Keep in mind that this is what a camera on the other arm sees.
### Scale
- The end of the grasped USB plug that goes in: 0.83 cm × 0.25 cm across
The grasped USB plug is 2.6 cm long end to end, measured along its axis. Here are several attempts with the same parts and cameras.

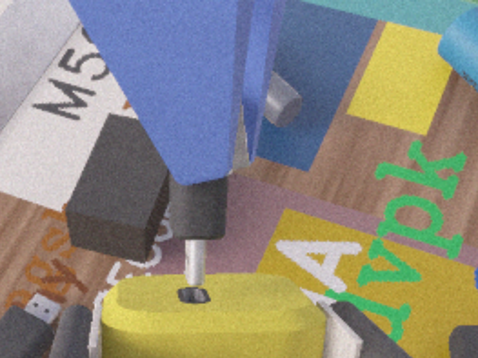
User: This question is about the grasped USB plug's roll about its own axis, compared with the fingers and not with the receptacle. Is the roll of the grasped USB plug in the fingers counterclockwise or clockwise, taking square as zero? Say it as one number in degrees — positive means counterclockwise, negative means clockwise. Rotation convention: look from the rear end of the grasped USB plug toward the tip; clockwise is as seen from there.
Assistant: 18
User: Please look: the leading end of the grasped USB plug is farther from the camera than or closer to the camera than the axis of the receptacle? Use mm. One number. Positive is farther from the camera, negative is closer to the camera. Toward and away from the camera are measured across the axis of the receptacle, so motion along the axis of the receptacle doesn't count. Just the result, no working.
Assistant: 0.1
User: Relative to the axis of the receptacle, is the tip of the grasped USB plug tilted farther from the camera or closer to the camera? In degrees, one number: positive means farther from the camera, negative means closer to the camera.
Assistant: 0
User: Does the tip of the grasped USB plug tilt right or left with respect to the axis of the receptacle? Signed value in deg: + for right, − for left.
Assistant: 0
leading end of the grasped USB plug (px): (194, 280)
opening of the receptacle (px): (193, 295)

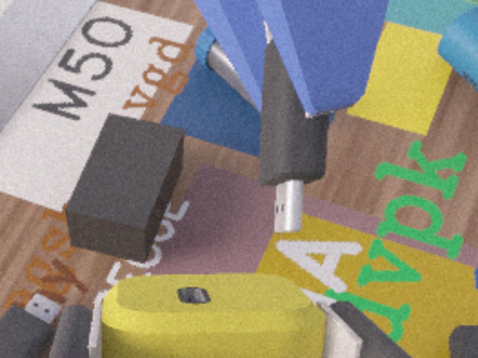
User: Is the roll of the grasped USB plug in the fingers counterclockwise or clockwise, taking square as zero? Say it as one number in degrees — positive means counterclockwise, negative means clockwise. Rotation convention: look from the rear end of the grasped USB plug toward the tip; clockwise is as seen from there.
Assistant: 0
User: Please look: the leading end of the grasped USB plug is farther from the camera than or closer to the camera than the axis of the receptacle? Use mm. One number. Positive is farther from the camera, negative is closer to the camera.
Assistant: 3.0
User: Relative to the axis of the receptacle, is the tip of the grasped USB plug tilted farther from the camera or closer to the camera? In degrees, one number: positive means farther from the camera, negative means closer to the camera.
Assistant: -10
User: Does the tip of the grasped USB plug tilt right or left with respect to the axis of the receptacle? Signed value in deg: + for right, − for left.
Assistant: 1
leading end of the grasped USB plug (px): (287, 232)
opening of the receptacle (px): (193, 295)
